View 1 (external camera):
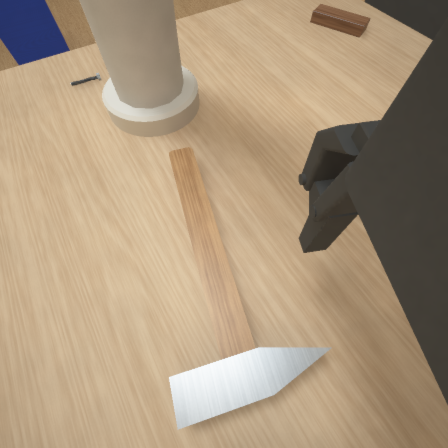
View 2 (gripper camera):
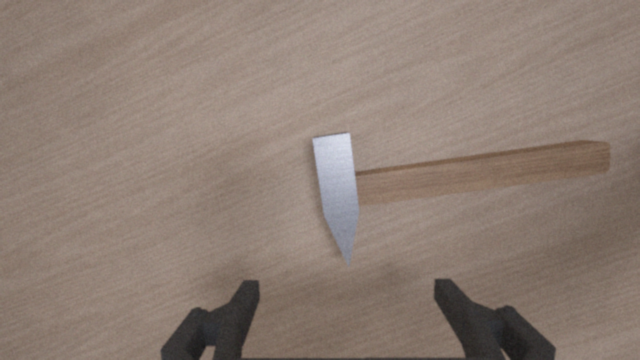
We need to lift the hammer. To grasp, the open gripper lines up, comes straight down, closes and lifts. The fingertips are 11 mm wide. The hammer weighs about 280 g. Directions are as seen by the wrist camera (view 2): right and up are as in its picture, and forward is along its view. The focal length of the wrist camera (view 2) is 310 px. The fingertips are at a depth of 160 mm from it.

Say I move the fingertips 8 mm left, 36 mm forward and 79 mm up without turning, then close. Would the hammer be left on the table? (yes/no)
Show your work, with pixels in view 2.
Open fingertips: [257, 145] and [399, 143]
Their height above the table: 9 mm
Way in: clear.
The fingers overlap it by 13 mm from their tips.
Width at the pads: 22 mm
Once gripped, the pads press on it about 5° from head-on.
Weight: about 280 g
Center of mass: [352, 186], 31 mm horizontally from the middle of where it's gripped
The pads can hold that.
Answer: no
